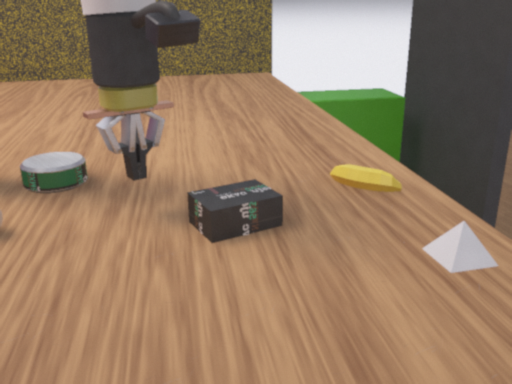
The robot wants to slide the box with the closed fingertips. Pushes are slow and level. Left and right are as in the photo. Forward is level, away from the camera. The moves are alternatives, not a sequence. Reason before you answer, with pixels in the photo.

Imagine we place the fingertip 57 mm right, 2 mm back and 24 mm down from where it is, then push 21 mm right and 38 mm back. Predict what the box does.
Center of mass: [234, 209]
Path: [187, 196] to [202, 209]
Looking along the push, its line passes 37 mm right of the center of mass.
Pushing on the right turns it counterclockwise.
Answer: It slides, and turns counterclockwise by about 30° (seen from above).

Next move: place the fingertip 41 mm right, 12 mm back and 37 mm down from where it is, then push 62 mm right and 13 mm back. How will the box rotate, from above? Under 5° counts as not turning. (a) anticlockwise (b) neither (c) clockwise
Center of mass: [234, 209]
Path: [173, 210] to [226, 214]
Looking along the push, its line passes 1 mm left of the center of mass.
The fingertip meets that side 49° from head-on, so it slides along it, and the force ends up right of the center of mass.
That turns it counterclockwise.
Answer: a

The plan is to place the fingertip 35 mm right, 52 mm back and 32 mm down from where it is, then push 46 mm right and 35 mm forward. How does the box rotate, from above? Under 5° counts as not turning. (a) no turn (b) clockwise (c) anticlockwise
Center of mass: [234, 209]
Path: [161, 220] to [206, 207]
Looking along the push, its line passes 29 mm left of the center of mass.
Pushing on the left turns it clockwise.
Answer: b

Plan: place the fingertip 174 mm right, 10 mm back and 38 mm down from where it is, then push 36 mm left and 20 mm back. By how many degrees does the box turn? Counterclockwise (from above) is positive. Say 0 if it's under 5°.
Center of mass: [234, 209]
Path: [287, 208] to [256, 216]
Looking along the push, its line passes 13 mm left of the center of mass.
Pushing on the left turns it clockwise.
Answer: -7

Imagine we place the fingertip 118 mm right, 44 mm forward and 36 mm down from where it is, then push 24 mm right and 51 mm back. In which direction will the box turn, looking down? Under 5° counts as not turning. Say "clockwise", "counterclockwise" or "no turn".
Center of mass: [234, 209]
Path: [240, 191] to [259, 207]
Looking along the push, its line passes 34 mm left of the center of mass.
Pushing on the left turns it clockwise.
Answer: clockwise
